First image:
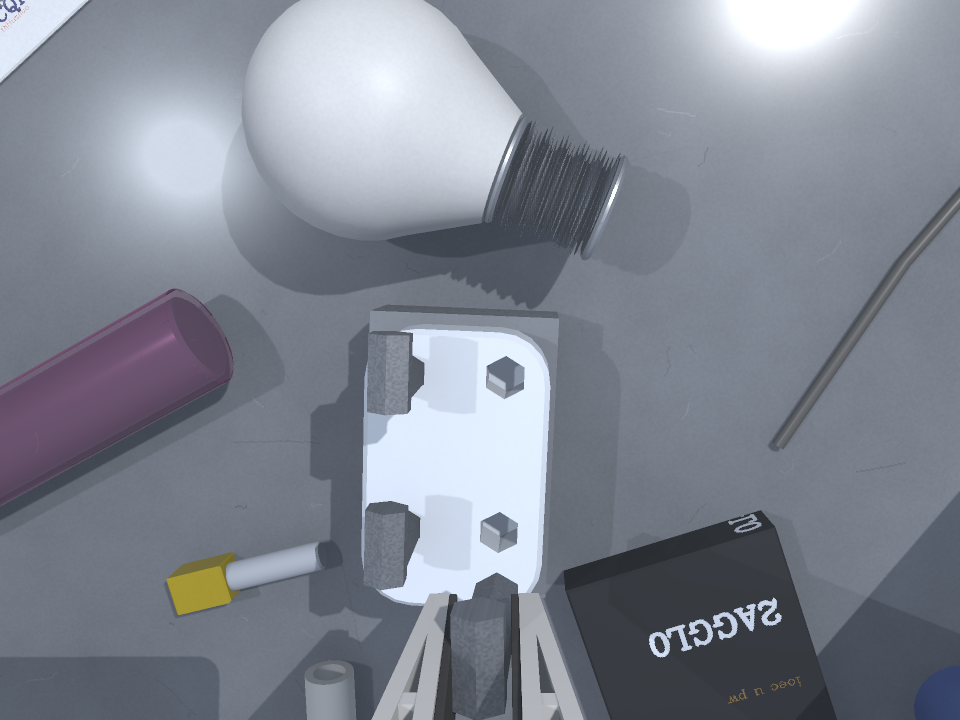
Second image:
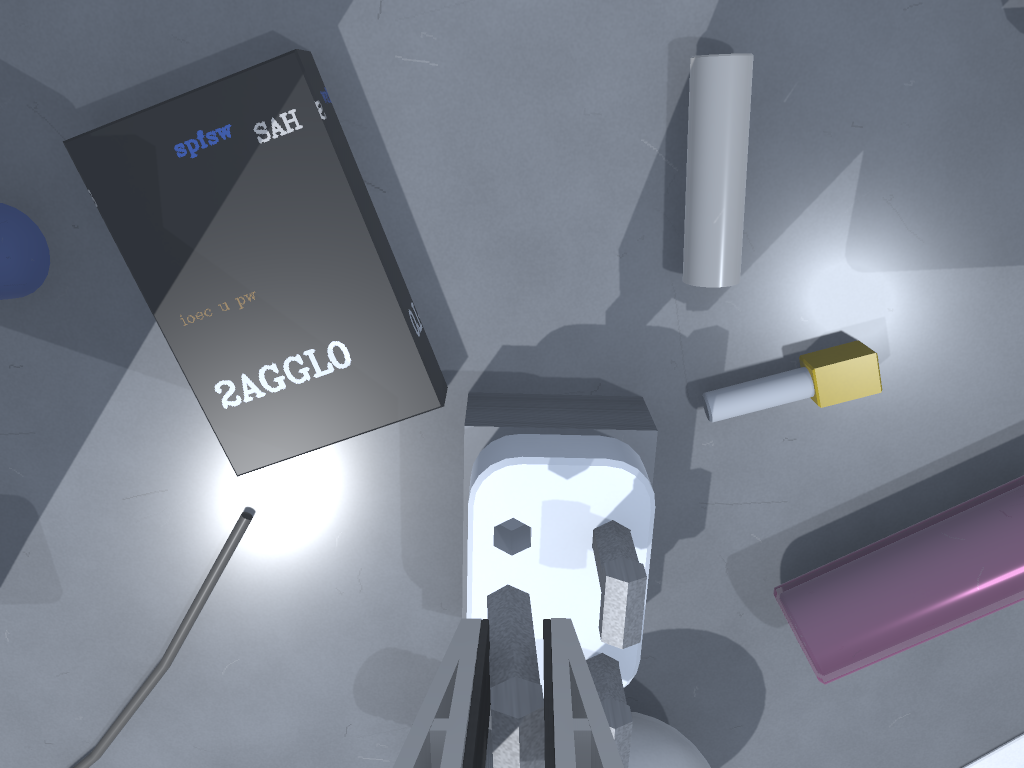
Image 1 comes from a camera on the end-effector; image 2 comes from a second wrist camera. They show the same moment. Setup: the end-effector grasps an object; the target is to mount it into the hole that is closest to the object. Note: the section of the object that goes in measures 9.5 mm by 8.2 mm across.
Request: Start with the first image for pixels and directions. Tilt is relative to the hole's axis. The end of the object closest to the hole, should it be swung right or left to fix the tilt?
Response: It should be swung left.
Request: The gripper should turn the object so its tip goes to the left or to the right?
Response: So the tip goes to the left.
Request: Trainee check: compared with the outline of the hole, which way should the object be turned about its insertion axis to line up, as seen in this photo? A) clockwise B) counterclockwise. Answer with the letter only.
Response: A
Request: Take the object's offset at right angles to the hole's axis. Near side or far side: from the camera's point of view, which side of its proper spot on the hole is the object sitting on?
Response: Far side
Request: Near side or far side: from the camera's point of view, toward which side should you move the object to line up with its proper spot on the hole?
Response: Near side
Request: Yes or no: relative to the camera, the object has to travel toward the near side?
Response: Yes
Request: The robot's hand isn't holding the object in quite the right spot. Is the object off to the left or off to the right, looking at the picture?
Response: It's off to the right.
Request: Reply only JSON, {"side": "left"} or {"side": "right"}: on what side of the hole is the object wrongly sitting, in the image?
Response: {"side": "right"}
